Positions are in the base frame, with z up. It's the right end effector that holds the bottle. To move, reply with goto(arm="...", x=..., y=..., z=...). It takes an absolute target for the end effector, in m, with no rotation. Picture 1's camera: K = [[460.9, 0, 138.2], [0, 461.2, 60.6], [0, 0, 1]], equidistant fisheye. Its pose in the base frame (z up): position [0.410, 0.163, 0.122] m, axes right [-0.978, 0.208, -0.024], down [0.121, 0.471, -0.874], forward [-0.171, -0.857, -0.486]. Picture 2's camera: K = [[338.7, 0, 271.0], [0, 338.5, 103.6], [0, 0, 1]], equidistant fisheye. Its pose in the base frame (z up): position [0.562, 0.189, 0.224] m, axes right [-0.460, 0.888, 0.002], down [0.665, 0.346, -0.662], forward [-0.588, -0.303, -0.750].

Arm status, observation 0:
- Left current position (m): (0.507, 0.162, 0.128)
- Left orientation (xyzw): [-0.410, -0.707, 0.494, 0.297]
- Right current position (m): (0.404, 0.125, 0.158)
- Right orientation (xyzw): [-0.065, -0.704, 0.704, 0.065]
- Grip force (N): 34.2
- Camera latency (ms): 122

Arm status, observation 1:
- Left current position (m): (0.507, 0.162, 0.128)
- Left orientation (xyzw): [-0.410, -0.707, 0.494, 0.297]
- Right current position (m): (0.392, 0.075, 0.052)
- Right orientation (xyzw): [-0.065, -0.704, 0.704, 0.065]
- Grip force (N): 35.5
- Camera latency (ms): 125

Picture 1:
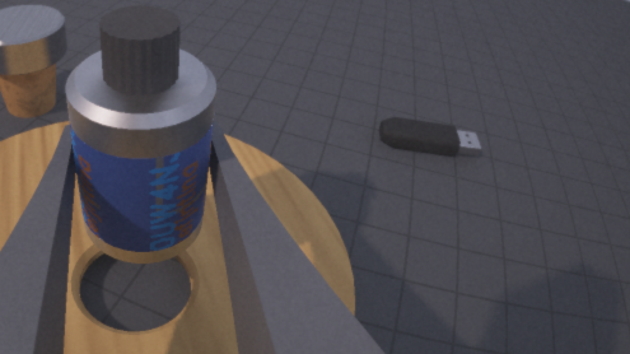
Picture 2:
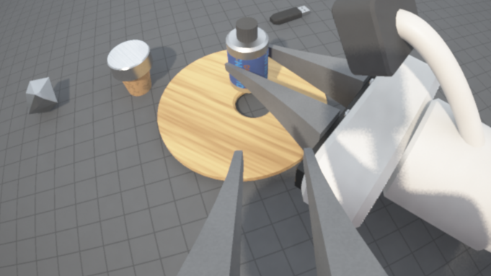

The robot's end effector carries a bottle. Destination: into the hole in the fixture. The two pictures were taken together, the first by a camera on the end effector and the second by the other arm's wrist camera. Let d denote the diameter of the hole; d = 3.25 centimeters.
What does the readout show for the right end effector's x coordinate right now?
0.392 m
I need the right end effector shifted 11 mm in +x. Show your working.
Now at (0.392, 0.075, 0.052)
Move by (0.011, 0.000, 0.000)
x: 0.392 + 0.011 = 0.403
y: 0.075 + 0.000 = 0.075
z: 0.052 + 0.000 = 0.052
Final answer: goto(arm="right", x=0.403, y=0.075, z=0.052)
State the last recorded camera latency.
125 ms
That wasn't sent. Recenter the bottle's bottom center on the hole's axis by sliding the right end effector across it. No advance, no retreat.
goto(arm="right", x=0.396, y=0.082, z=0.052)
